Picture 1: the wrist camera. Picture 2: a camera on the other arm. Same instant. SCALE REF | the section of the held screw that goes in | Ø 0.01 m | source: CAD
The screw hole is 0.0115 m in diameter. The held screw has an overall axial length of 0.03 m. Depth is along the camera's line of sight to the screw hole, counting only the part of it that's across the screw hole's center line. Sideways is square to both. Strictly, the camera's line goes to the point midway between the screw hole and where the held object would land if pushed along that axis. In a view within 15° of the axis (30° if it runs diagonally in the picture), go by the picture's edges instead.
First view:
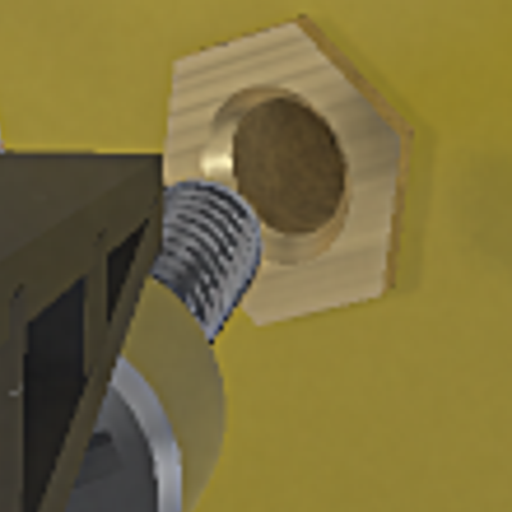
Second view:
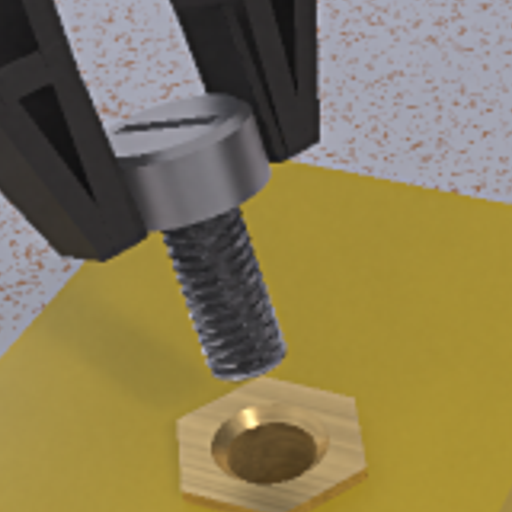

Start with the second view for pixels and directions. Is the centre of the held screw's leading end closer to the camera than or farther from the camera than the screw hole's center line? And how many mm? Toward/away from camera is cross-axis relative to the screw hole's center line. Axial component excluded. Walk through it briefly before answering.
The second view: leading end at [249, 363], screw hole at [270, 443]
The first view: leading end at [203, 239], screw hole at [275, 174]
Let g be the gap along the axis, d the offset away from the second view's camera, and s the offset to the right in the second view
s ≈ -1.1 mm
In the second view it looks 9.9 mm out along the axis: 0.74 g + 0.67 d = 9.9
In the first view it looks 1.1 mm across the axis (down is positive): 0.95 d + 0.31 s = 1.1
Solving: g = 12.0 mm, d = 1.5 mm
Answer: farther, 1.5 mm
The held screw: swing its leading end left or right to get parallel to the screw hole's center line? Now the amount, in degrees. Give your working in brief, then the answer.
Leading end at [249, 363]
30 mm back along its center line: [168, 128]
If it were straight, that would be at [217, 148]
The difference has a component of 46.6 px left
At about 9.19 px/mm, that's 46.6 / 9.19 = 5.1 mm
Its tail end leans asin(5.1 / 30) = 10° that way, so its leading end points right
Answer: left, 10 deg
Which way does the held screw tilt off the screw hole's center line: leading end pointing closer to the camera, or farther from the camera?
closer
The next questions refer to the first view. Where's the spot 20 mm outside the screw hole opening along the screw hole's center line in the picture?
[113, 279]
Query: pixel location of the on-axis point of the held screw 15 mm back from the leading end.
[124, 343]
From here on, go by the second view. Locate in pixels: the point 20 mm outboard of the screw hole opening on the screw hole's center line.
[252, 317]
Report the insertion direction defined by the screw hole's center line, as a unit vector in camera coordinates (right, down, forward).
[0.03, 0.69, 0.72]
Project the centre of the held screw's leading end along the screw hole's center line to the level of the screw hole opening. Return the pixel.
[260, 436]
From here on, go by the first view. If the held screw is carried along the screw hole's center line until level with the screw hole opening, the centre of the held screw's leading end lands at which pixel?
[293, 178]
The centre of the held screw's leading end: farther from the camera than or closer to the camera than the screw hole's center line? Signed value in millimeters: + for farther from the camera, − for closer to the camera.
-1.5
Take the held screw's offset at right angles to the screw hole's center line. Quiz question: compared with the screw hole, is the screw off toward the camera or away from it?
Toward it
